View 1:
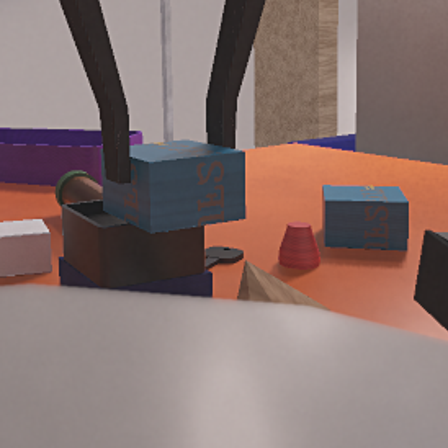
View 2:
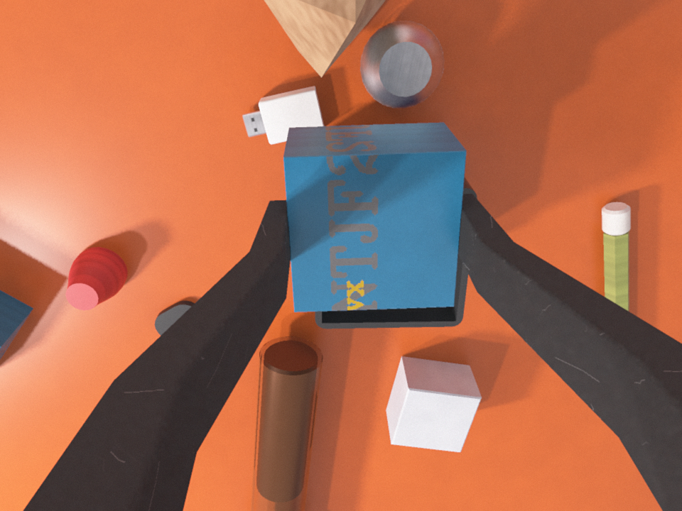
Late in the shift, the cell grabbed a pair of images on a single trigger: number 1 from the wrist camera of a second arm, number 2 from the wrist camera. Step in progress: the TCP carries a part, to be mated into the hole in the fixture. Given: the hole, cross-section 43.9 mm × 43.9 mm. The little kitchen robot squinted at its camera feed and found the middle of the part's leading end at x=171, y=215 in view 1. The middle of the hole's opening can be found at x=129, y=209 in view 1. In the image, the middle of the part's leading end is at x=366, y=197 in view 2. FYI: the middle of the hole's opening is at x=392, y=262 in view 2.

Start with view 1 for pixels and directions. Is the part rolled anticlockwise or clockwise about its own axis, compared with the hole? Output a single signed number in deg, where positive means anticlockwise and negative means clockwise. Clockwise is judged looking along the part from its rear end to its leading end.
+1
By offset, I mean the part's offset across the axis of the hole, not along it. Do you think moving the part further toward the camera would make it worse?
Yes
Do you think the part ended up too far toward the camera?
Yes
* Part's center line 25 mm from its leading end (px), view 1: x=169, y=155
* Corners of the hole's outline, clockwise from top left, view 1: x=64, y=205, x=151, y=194, x=200, y=213, x=103, y=226
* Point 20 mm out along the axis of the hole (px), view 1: x=128, y=164
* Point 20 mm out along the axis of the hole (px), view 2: x=400, y=295
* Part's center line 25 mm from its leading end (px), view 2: x=373, y=233
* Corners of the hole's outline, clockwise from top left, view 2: x=319, y=196, x=470, y=195, x=456, y=321, x=321, y=323
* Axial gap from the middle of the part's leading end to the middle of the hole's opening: 1.0 mm
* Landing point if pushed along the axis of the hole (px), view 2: x=366, y=196
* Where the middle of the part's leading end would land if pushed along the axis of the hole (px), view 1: x=171, y=217
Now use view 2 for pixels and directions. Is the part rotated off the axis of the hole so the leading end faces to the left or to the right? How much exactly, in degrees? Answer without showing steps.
0°
